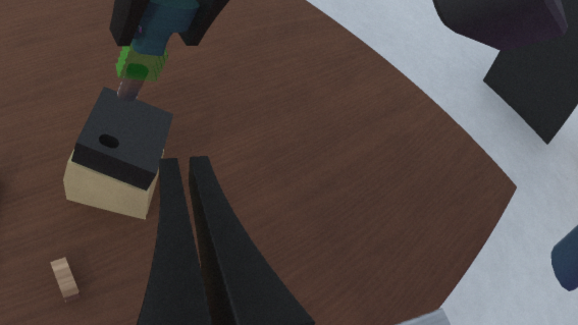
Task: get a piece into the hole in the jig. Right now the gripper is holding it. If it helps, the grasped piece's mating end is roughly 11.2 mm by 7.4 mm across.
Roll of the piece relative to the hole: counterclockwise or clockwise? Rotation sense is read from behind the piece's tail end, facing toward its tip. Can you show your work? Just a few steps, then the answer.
Across its tip, its midline runs from (117, 95) to (135, 96)
Matched to the hole, that would run from (117, 92) to (135, 99)
So it's rolled about 25° counterclockwise
Final answer: Counterclockwise
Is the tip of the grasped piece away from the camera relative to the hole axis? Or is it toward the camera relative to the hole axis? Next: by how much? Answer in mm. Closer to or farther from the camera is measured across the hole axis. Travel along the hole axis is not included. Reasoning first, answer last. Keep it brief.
Tip at (126, 96), hole at (109, 141)
Gap along the axis ≈ 28.5 mm
Pushed straight in, it lands at (114, 128)
Its miss has a component of 13.8 px away from the camera
Scale that way ≈ 1.3 px/mm
Offset = 13.8 / 1.3 = 10.6 mm
Final answer: Away, 10.6 mm
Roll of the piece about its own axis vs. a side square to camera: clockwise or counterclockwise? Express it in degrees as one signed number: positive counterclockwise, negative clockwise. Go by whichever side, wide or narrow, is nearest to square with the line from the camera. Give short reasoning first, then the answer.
Across its tip, its midline runs from (117, 95) to (135, 96)
Square to the camera, that would run from (117, 92) to (135, 99)
So it's rolled about 25° counterclockwise
Final answer: 25
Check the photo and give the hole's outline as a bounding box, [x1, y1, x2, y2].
[98, 134, 119, 148]
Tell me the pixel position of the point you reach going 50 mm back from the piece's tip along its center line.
(157, 24)
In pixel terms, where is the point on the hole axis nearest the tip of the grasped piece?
(121, 108)
